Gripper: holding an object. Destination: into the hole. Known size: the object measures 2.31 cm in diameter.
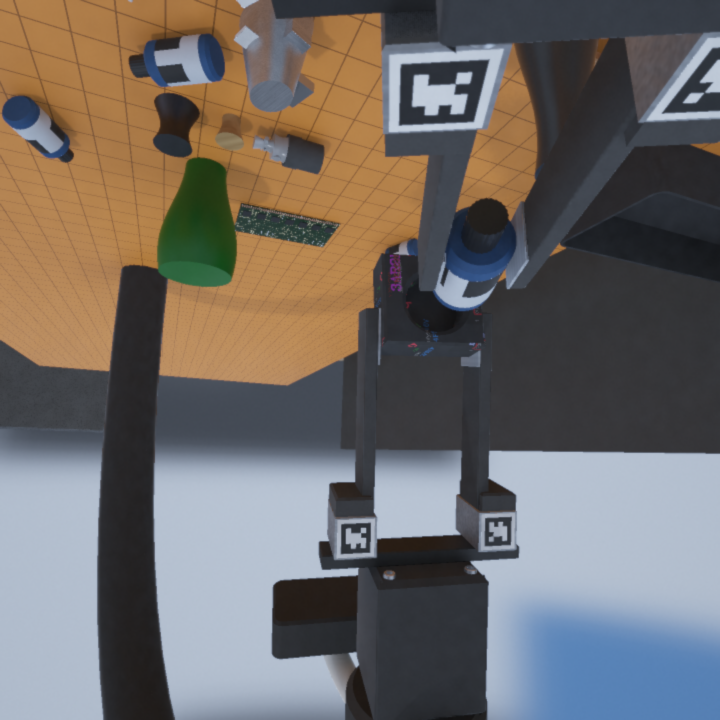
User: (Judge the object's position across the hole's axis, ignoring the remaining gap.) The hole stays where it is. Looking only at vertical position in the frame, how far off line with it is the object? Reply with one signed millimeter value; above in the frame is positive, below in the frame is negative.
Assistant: +2.7 mm
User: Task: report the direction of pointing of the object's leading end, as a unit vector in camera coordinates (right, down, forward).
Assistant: [0.05, 0.22, 0.97]
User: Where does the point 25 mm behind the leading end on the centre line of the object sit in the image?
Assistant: (471, 256)
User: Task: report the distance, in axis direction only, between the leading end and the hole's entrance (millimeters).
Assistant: 12.4 mm
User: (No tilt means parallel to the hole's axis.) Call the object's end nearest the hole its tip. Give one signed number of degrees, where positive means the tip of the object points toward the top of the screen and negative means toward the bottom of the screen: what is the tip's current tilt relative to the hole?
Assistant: 2
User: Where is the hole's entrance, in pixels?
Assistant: (436, 301)
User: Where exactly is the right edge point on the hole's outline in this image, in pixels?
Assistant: (466, 303)
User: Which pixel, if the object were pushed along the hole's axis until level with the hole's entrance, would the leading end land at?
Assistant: (449, 295)
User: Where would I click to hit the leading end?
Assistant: (460, 284)
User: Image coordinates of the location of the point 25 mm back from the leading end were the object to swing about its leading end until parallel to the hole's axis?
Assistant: (488, 255)
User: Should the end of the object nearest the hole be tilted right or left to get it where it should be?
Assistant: left
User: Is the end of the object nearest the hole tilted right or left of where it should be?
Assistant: right
